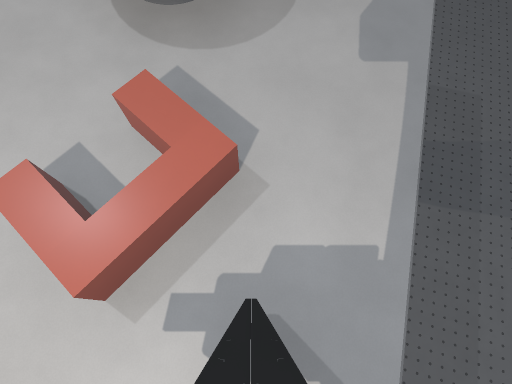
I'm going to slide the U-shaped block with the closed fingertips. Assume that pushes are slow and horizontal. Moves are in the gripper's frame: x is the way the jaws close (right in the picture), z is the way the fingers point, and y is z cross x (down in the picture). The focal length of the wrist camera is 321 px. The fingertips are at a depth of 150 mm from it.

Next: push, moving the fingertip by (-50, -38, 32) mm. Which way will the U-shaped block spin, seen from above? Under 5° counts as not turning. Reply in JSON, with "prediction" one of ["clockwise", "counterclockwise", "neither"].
{"prediction": "neither"}

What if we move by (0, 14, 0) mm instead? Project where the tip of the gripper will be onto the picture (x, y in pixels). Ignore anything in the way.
(250, 333)
